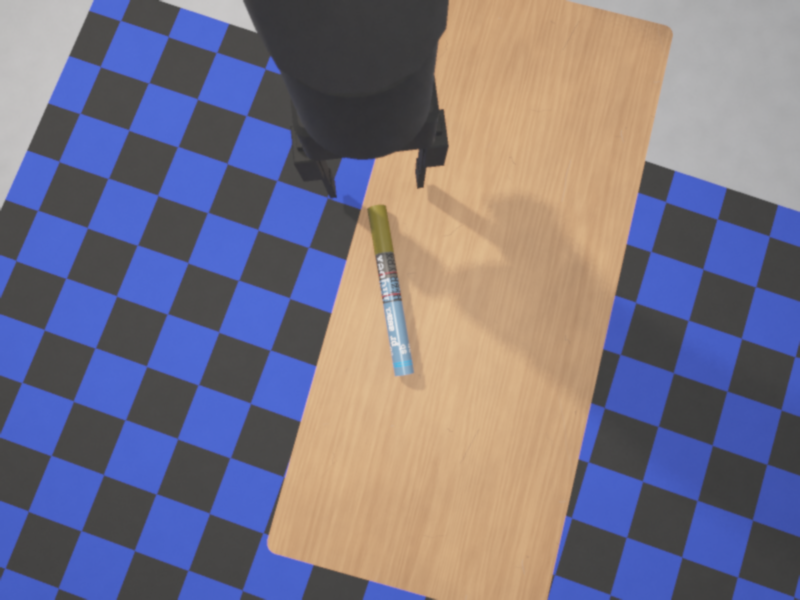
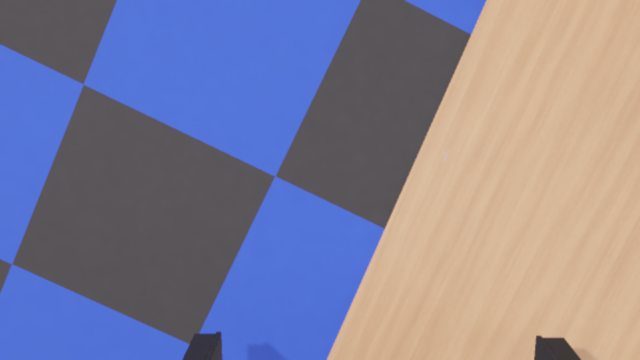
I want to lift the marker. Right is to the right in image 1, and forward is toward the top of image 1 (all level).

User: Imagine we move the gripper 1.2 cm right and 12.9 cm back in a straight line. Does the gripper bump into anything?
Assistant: No.
